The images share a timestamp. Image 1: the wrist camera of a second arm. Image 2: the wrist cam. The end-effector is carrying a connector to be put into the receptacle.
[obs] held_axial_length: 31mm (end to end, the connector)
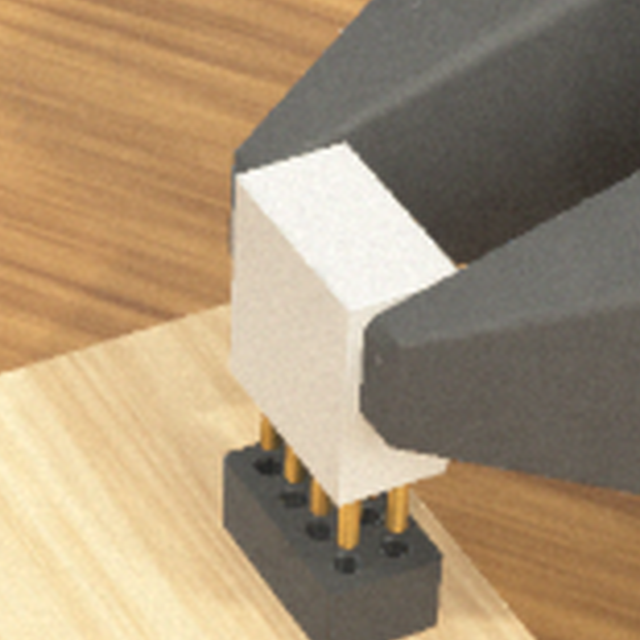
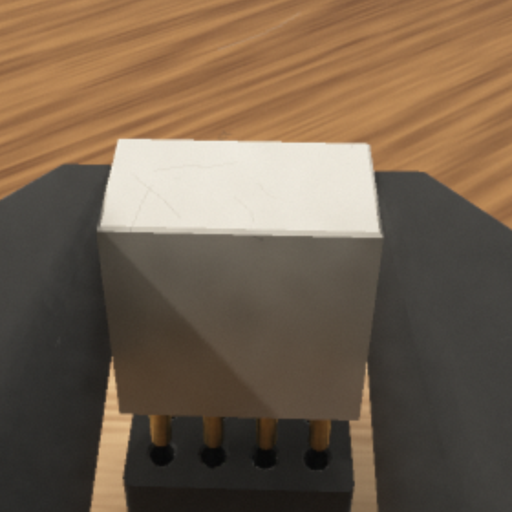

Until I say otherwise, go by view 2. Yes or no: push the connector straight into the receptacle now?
Yes. It's lined up and straight, so push it straight in.
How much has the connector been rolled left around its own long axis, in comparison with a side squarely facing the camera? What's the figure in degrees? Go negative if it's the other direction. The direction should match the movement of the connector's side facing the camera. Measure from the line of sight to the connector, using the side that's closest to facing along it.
+2
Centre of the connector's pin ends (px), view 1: (332, 483)
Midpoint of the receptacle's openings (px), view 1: (331, 505)
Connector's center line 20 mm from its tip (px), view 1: (342, 316)
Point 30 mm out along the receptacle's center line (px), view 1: (345, 251)
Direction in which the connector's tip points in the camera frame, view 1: [0.02, 0.69, 0.72]
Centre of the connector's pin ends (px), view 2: (240, 416)
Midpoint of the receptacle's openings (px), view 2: (240, 432)
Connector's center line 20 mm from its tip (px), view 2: (241, 275)
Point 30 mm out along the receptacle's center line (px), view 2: (240, 211)
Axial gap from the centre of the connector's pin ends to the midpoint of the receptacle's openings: 2.6 mm
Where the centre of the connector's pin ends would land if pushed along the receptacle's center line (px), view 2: (240, 432)
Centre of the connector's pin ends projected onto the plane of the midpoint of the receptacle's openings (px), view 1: (331, 504)
